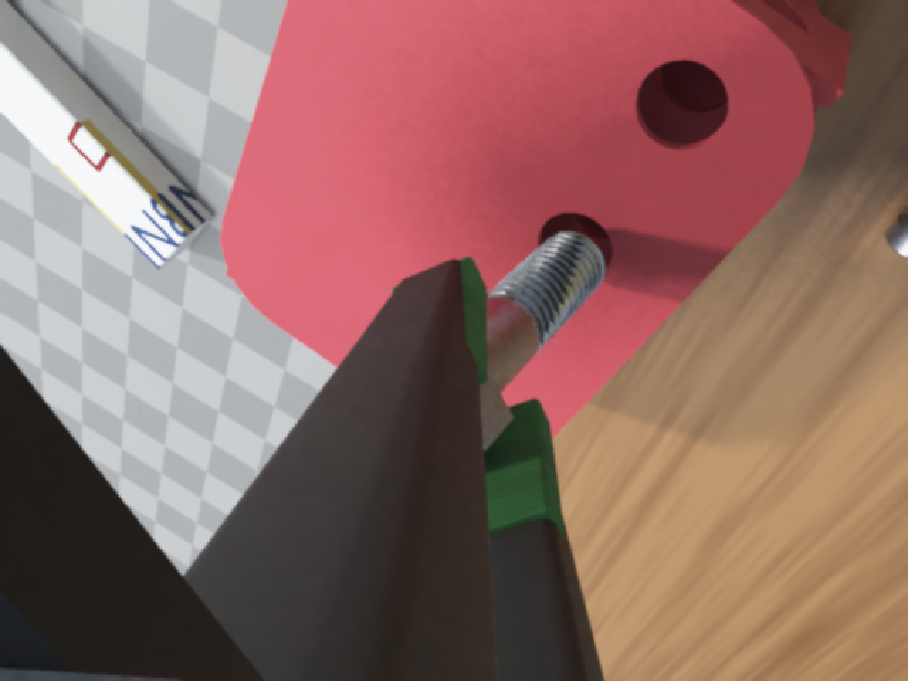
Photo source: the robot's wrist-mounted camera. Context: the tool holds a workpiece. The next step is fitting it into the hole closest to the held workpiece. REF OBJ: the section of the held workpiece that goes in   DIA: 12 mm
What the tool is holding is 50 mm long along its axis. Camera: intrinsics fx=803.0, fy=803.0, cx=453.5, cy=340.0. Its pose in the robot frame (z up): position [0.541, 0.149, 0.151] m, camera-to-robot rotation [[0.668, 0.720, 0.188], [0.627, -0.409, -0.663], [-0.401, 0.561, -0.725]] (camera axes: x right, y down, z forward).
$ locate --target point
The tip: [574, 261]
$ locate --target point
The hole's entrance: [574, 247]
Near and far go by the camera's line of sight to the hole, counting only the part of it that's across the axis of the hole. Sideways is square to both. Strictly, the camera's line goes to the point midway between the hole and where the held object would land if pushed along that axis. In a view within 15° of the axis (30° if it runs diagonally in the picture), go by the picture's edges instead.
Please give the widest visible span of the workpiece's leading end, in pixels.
67 px
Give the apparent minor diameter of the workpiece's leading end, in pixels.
55 px
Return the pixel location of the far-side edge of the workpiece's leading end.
[560, 284]
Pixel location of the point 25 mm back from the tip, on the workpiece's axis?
[504, 331]
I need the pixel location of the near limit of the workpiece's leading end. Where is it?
[589, 236]
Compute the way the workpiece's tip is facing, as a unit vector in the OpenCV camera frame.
[0.52, -0.49, 0.70]
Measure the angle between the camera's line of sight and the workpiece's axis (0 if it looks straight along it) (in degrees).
36 degrees
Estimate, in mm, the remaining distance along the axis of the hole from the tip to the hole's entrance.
4.2 mm
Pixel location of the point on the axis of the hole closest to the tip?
[567, 259]
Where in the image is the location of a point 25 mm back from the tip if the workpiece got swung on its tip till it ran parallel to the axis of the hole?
[525, 344]
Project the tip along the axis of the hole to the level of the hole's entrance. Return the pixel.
[581, 249]
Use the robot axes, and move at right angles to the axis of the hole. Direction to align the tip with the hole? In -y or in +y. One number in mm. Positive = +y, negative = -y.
-0.8
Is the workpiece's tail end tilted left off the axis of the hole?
yes
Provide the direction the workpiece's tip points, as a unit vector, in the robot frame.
[0.13, 0.06, -0.99]
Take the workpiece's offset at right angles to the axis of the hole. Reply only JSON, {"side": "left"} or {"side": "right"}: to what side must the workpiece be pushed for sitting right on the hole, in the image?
{"side": "left"}
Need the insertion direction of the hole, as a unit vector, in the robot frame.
[0.00, 0.00, -1.00]
